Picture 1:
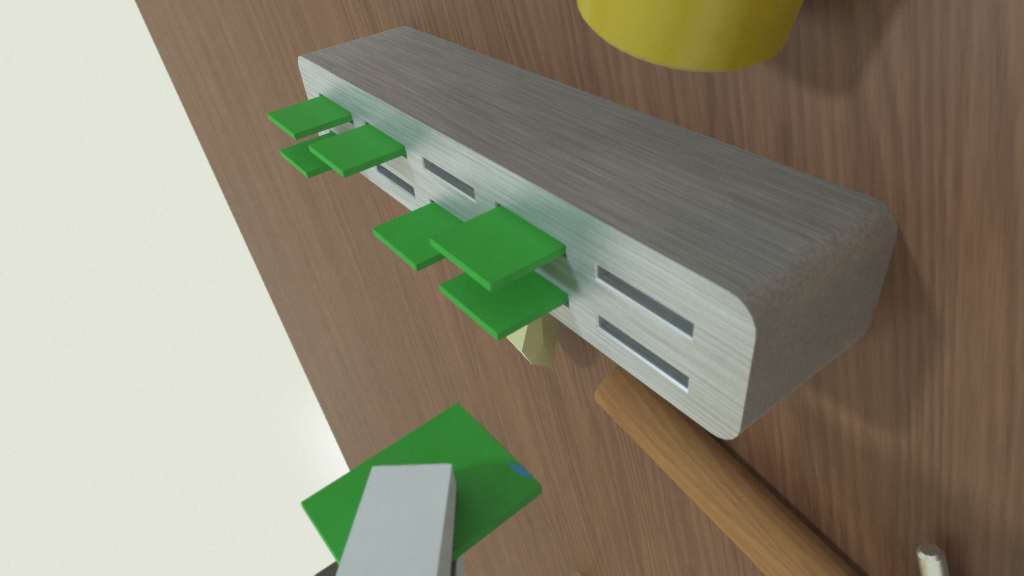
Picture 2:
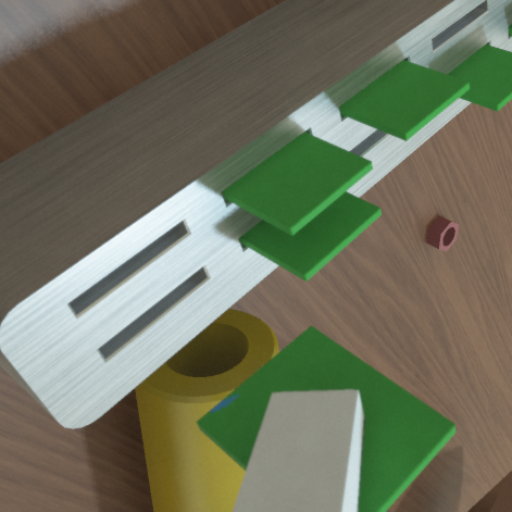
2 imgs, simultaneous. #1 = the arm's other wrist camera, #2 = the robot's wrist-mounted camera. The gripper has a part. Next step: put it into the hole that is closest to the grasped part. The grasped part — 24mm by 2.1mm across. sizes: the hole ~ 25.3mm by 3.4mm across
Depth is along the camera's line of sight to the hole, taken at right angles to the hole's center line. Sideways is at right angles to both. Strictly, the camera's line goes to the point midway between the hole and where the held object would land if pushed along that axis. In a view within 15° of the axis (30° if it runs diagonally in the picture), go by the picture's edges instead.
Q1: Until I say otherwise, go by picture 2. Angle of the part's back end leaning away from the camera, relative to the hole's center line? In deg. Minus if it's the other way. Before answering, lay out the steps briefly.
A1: If it were straight, the part would be seen about 55° from end-on
It's seen about 54° from end-on
Its back end leans 55 - 54 = 1° toward the camera, so its leading end points away from the camera
Answer: -1

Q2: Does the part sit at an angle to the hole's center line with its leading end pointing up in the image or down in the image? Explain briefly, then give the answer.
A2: Leading end at [257, 374]
30 mm back along its center line: [392, 479]
If it were straight, that would be at [397, 474]
The difference has a component of 7.0 px down in the image
At about 7.44 px/mm, that's 7.0 / 7.44 = 0.9 mm
Its back end leans asin(0.9 / 30) = 2° that way, so its leading end points up in the image
Answer: up

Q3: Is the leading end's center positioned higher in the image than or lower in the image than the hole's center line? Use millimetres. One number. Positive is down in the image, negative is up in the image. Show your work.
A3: Leading end at [257, 374], hole at [133, 266]
Gap along the axis ≈ 36.9 mm
Pushed straight in, it lands at [128, 281]
Its miss has a component of 15.0 px down in the image
Scale that way ≈ 5.57 px/mm
Offset = 15.0 / 5.57 = 2.7 mm
Answer: 2.7

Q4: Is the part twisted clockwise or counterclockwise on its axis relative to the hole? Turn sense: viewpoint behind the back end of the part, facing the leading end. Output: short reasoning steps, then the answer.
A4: Across its leading end, its midline runs from [197, 425] to [311, 328]
Matched to the hole, that would run from [198, 427] to [311, 326]
So it's rolled about 3° clockwise
Answer: clockwise
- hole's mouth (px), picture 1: [639, 350]
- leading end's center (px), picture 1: [498, 444]
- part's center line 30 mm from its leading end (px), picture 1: [346, 550]
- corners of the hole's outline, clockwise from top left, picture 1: [597, 315], [687, 377], [686, 390], [597, 327]
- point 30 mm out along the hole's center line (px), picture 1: [523, 426]
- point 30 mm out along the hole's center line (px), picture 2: [236, 338]
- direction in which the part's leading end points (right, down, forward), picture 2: [-0.77, -0.37, 0.53]
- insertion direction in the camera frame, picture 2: [-0.79, -0.35, 0.51]
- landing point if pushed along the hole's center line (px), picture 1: [647, 347]
